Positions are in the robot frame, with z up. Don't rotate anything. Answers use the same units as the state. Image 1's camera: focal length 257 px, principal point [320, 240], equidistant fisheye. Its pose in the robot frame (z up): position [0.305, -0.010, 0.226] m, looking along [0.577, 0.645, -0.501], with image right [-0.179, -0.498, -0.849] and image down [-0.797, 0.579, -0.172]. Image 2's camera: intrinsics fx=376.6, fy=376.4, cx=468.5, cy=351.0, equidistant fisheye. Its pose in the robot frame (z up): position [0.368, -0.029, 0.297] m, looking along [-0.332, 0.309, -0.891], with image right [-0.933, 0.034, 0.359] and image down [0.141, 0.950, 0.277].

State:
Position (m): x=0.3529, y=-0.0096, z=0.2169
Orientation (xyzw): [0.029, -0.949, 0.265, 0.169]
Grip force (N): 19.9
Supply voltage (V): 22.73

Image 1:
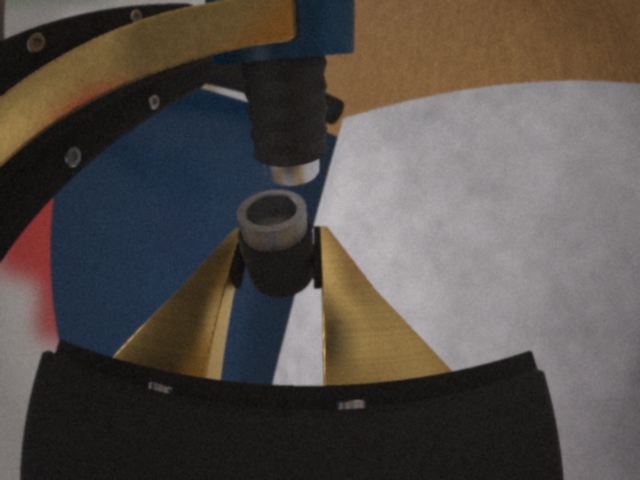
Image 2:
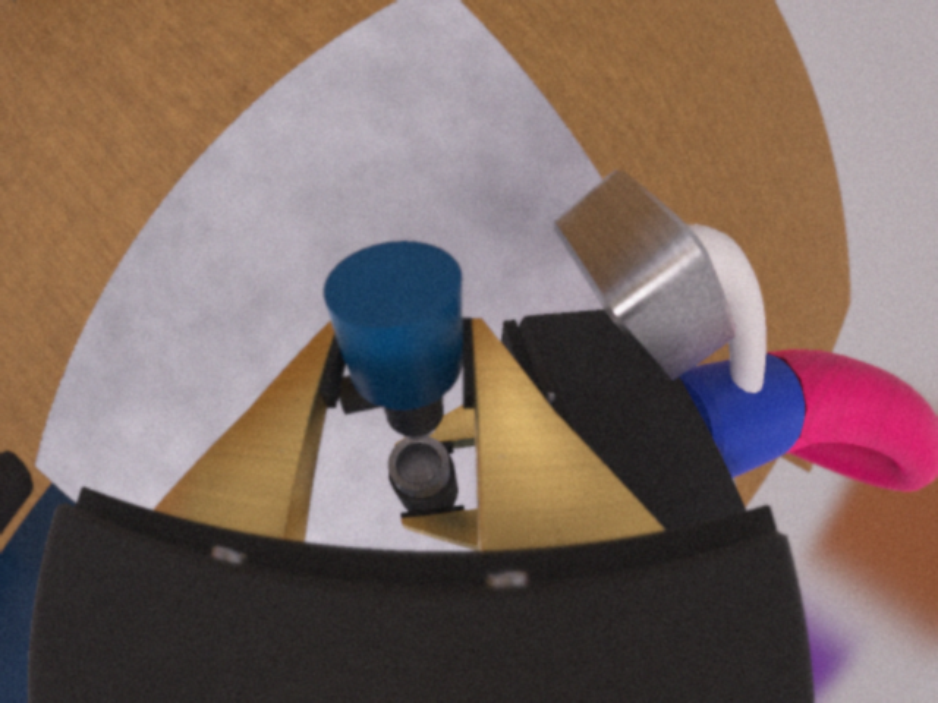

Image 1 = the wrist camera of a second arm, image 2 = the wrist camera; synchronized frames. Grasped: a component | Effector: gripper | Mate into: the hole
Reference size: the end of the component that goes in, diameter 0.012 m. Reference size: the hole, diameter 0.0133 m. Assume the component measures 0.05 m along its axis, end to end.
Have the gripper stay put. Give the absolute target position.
x=0.3529, y=-0.0096, z=0.2169
